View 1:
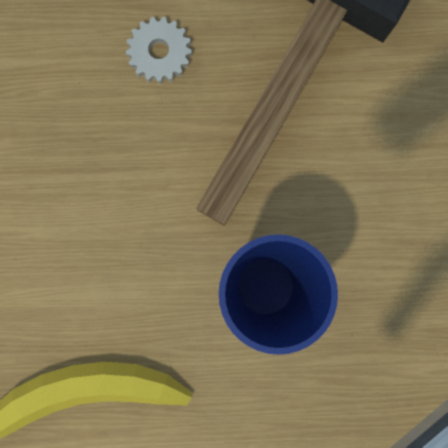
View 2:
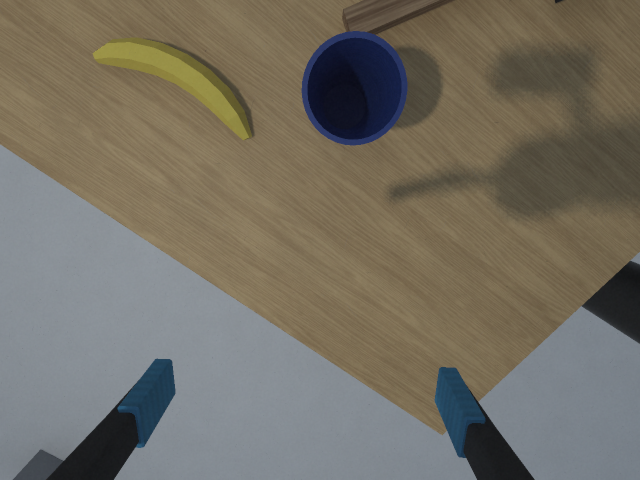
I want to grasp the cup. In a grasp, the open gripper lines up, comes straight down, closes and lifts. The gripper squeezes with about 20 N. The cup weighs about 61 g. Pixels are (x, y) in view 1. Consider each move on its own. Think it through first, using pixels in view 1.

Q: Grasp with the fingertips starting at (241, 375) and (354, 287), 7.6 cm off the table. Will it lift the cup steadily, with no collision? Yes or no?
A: Way in: clear.
The fingers overlap it by 3.5 cm from their tips.
They only catch its edge, so the first finger pushes it aside.
Answer: No

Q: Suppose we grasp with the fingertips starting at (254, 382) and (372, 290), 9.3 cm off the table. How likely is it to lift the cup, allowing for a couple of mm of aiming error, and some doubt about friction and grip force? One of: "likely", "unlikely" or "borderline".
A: Way in: clear.
The fingers overlap it by 1.8 cm from their tips.
They meet a corner or a slope.
That's too steep for friction to hold.
Answer: unlikely

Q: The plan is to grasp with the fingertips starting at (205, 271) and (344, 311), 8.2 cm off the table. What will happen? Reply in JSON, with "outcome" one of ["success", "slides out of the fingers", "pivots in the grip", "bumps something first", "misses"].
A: Way in: clear.
The fingers overlap it by 2.8 cm from their tips.
Width at the pads: 6.2 cm
Once gripped, the pads press on it about 5° from head-on.
Weight: about 61 g
Center of mass: (270, 289), 0.1 cm horizontally from the middle of where it's gripped
The pads can hold that.
Answer: {"outcome": "success"}

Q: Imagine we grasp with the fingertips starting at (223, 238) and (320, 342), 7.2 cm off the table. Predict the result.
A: Way in: clear.
The fingers overlap it by 3.8 cm from their tips.
Width at the pads: 6.0 cm
Once gripped, the pads press on it about 5° from head-on.
Weight: about 61 g
Center of mass: (270, 289), 0.1 cm horizontally from the middle of where it's gripped
The pads can hold that.
Answer: It's held firmly, and lifts cleanly.

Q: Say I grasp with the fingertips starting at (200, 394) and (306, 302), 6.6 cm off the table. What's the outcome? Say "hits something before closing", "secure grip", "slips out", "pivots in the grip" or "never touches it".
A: Way in: a finger hits the cup at (331, 310).
Answer: hits something before closing

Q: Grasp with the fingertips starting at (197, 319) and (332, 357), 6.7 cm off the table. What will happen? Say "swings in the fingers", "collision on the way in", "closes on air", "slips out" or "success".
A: Way in: clear.
The fingers overlap it by 4.4 cm from their tips.
They meet a corner or a slope.
That's too steep for friction to hold.
Answer: slips out
